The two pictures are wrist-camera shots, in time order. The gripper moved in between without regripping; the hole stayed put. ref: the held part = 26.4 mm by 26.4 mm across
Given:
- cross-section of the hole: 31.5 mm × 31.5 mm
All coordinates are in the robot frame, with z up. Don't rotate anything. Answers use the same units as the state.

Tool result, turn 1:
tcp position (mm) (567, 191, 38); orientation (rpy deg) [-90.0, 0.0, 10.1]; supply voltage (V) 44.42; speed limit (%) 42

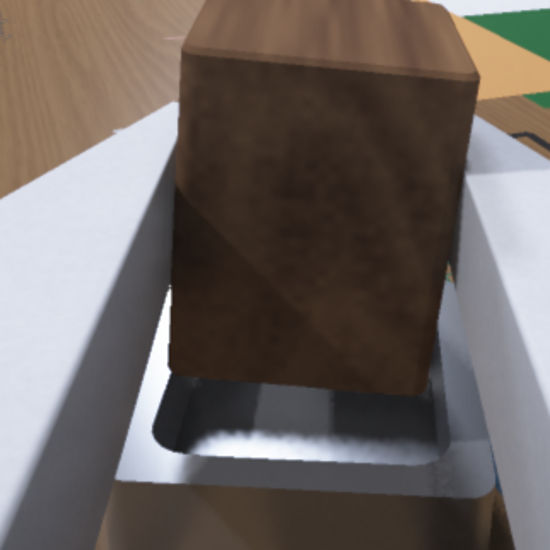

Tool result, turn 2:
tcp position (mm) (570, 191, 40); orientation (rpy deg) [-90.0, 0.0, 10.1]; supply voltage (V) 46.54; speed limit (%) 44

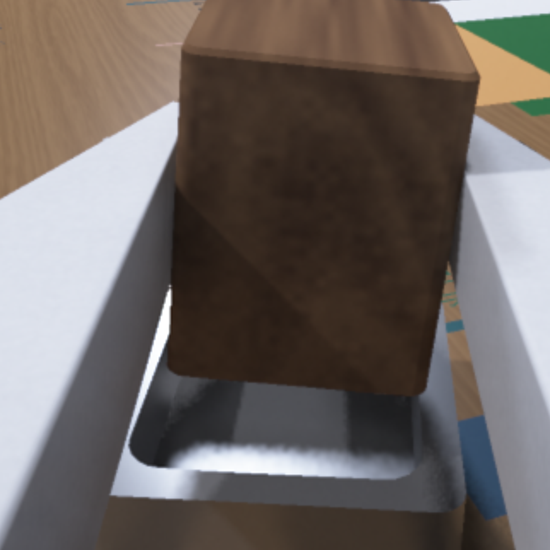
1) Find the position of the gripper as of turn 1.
(567, 191, 38)

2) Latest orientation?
[-90.0, 0.0, 10.1]

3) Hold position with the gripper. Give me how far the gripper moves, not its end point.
(0, 0, 0)
